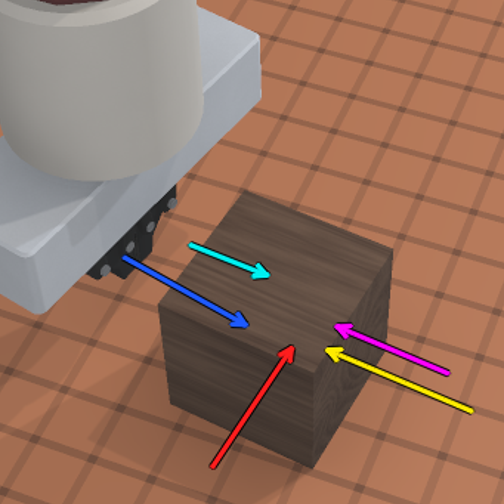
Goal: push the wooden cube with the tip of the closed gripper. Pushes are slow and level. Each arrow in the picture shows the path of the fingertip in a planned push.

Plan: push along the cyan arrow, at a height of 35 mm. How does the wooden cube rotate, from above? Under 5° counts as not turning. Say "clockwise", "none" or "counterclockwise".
clockwise
